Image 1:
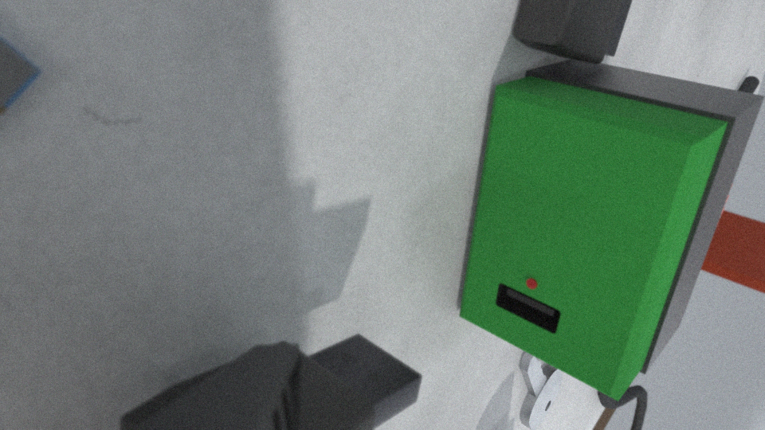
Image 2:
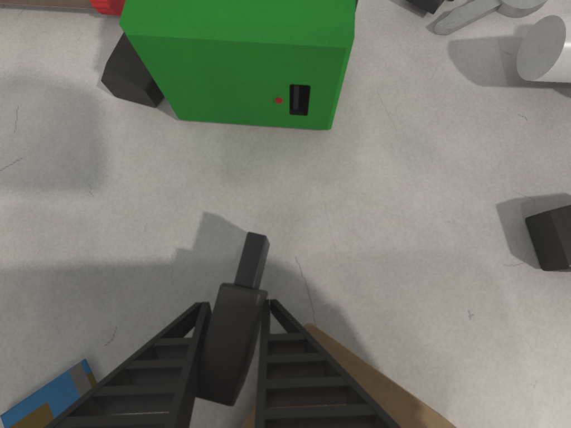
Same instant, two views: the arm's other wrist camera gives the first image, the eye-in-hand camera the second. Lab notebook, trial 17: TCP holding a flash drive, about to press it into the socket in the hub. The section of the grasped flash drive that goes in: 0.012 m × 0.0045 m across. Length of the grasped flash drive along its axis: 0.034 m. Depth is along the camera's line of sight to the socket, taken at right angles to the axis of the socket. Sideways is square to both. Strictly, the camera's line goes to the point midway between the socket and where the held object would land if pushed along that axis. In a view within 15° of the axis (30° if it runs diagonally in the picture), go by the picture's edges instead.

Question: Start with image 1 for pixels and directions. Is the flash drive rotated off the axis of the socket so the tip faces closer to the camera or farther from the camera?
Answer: Farther
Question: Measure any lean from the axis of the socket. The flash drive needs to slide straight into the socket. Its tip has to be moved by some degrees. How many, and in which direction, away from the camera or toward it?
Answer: 6.3 degrees, toward the camera.
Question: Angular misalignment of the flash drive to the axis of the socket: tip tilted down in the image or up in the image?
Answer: Down
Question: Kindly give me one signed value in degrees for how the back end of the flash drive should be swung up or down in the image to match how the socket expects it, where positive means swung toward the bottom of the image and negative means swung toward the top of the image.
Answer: +5.4°
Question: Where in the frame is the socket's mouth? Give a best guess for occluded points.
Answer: (526, 307)
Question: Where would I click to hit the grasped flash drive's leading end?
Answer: (387, 366)
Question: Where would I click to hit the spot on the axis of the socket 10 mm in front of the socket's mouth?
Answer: (498, 331)
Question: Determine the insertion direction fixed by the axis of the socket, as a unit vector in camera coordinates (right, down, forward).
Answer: [0.66, -0.29, 0.69]
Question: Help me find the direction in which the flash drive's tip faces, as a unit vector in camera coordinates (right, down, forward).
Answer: [0.66, -0.16, 0.74]
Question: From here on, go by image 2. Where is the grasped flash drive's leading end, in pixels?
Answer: (259, 237)
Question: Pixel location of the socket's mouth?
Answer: (299, 101)
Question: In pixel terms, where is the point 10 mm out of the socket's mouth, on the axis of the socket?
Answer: (296, 134)
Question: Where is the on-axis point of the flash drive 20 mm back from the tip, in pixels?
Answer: (238, 322)
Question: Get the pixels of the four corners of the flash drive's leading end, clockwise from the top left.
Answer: (247, 231), (266, 235), (270, 243), (253, 239)
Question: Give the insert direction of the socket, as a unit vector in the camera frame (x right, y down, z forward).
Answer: [0.09, -0.96, 0.26]
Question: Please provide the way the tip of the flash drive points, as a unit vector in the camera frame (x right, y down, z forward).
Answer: [0.23, -0.95, 0.23]
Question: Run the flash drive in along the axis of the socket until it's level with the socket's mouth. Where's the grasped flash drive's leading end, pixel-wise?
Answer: (274, 106)
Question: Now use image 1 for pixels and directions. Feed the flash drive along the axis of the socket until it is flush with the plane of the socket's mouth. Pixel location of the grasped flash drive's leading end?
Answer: (518, 270)
